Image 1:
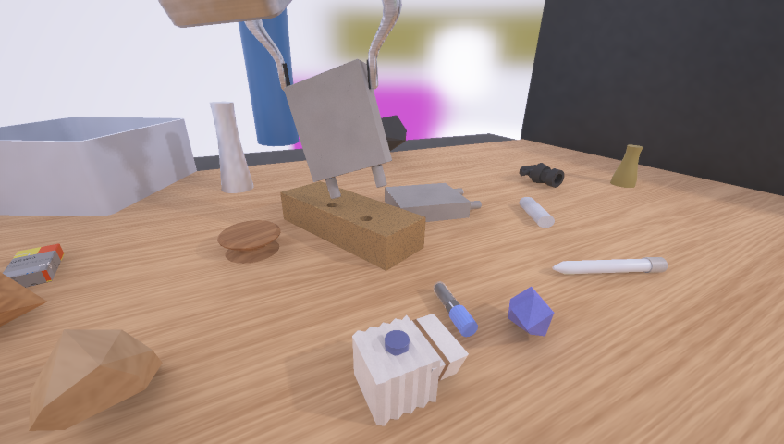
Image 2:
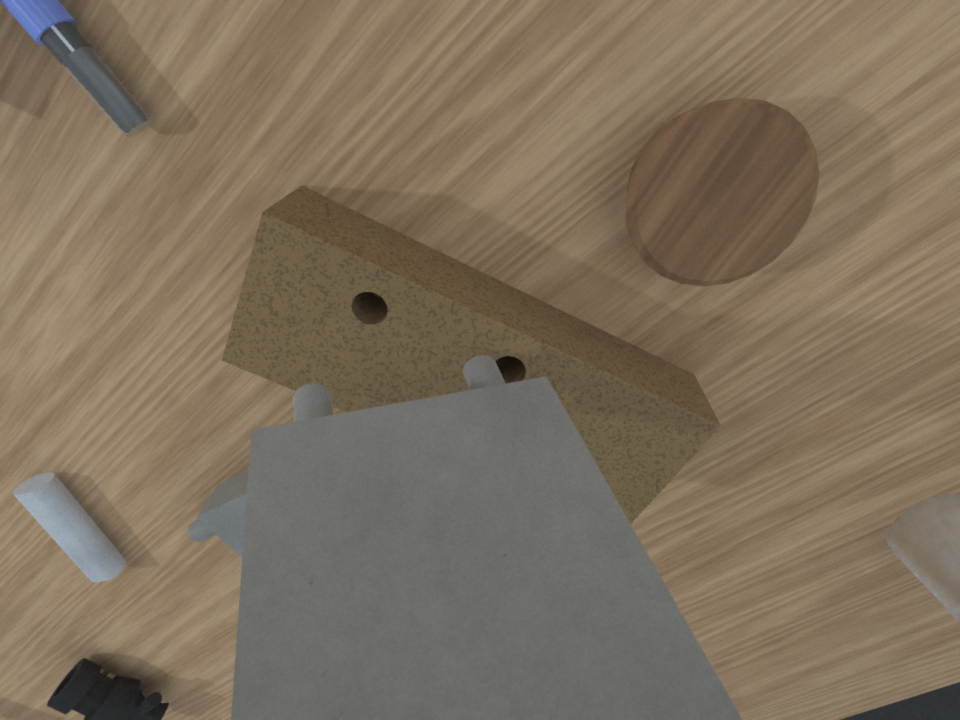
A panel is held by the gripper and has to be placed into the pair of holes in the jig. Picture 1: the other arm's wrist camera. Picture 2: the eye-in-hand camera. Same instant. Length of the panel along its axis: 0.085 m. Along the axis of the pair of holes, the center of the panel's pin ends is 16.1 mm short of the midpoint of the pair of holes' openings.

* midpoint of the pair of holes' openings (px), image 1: [348, 211]
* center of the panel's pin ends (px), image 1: [358, 192]
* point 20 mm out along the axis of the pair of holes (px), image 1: [347, 187]
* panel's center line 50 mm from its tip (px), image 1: [339, 125]
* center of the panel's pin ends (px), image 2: [398, 381]
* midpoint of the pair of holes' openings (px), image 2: [440, 340]
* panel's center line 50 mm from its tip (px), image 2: [445, 575]
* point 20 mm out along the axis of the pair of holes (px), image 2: [429, 383]
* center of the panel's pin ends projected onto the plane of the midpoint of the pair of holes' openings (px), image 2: [410, 347]
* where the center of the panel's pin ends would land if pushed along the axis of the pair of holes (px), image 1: [359, 211]

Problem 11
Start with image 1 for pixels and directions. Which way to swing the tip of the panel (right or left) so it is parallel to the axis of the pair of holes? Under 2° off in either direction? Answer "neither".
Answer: left

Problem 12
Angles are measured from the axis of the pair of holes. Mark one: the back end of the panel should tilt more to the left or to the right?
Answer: right

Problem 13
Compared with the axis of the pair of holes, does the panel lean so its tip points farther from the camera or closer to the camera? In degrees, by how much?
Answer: closer, 15°

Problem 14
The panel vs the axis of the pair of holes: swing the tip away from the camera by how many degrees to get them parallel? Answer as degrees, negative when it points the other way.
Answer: 15

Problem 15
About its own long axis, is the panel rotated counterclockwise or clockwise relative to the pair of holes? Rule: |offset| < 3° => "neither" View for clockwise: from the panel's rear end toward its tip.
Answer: counterclockwise

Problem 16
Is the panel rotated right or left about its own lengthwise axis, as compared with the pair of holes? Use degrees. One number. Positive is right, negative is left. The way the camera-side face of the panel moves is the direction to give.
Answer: 26
